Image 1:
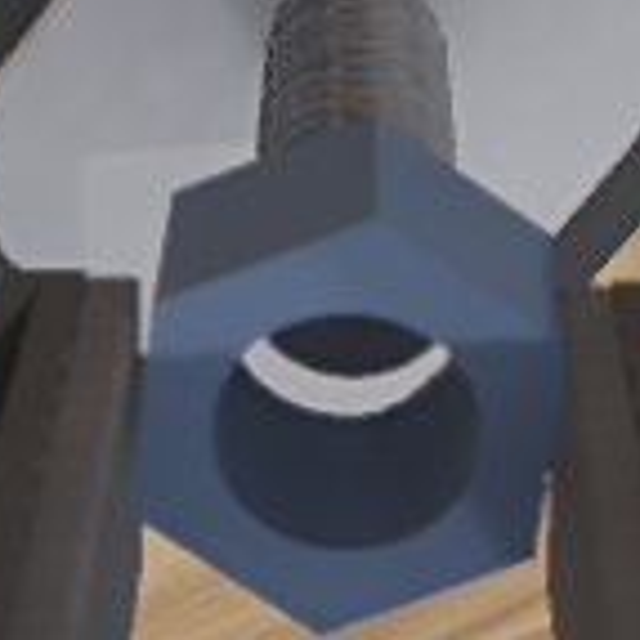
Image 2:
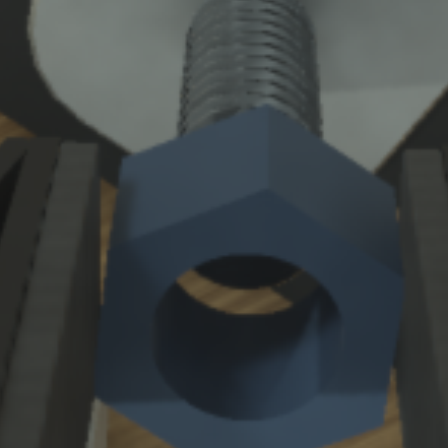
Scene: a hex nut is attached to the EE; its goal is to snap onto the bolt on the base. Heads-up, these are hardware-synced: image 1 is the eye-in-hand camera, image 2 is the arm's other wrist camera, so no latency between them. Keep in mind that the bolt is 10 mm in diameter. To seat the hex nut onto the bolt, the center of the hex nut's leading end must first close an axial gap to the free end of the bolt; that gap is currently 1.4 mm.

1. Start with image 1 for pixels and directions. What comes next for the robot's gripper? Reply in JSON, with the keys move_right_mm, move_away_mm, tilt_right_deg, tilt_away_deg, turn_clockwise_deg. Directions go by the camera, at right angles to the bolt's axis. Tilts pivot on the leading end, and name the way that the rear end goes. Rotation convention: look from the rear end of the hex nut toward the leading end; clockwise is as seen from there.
{"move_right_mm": 0.1, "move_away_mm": -0.1, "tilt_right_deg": 0, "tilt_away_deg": 0, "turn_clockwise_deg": 0}
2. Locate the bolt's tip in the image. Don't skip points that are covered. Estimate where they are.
(352, 285)
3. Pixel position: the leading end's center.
(349, 305)
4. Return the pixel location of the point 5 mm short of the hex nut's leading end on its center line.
(347, 377)
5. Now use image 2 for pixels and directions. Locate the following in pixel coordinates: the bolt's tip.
(247, 224)
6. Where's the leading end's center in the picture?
(249, 238)
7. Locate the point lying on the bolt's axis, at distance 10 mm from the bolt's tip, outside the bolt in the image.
(244, 340)
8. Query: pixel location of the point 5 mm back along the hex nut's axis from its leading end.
(248, 295)
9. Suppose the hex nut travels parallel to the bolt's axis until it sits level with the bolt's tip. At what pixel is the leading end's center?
(249, 223)
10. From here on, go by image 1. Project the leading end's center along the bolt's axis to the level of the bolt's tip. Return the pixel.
(349, 286)
